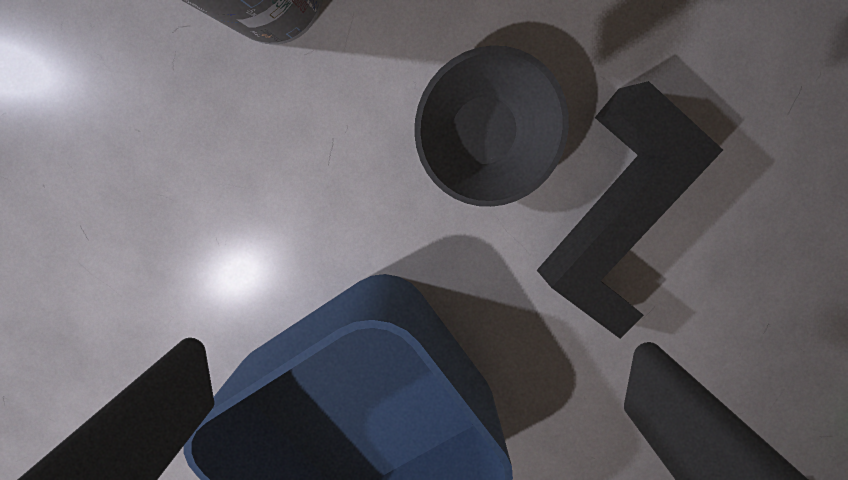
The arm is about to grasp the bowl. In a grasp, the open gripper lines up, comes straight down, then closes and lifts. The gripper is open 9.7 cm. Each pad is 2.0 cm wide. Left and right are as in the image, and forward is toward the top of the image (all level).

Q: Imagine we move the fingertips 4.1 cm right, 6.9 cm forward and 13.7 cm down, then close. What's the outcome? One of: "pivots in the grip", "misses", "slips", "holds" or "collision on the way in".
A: misses

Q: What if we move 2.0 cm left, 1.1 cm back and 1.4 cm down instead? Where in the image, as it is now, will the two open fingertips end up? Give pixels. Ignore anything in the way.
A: (173, 375) and (521, 379)

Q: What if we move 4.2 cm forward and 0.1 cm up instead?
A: (175, 193) and (661, 199)
